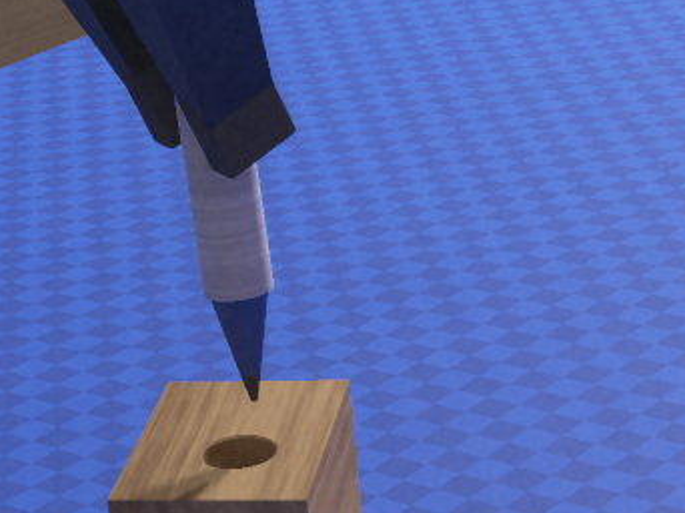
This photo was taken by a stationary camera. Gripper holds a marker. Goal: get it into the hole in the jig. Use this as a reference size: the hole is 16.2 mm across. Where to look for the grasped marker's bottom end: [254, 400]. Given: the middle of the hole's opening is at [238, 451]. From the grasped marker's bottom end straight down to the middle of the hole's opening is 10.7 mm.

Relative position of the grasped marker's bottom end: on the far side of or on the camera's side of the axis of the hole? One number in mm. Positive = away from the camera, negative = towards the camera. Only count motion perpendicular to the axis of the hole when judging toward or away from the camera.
1.9
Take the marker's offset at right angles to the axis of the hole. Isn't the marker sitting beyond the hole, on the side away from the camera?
Yes
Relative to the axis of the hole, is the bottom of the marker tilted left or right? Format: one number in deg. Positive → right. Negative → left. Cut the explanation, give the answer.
2
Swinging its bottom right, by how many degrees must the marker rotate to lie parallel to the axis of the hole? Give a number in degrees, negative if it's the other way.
-2
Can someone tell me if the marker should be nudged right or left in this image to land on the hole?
It should be nudged left.
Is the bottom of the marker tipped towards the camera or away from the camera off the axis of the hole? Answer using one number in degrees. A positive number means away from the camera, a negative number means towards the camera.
-4
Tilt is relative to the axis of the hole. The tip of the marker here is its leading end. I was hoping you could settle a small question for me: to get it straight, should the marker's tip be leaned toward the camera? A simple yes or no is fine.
No
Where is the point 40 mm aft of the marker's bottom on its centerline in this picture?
[229, 225]
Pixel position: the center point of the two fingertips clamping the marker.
[224, 136]
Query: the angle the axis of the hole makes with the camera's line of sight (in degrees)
65°
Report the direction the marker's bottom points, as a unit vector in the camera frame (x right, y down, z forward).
[0.14, 0.98, 0.16]
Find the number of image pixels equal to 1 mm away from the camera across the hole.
1.9
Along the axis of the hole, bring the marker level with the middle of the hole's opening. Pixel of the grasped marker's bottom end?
[259, 445]
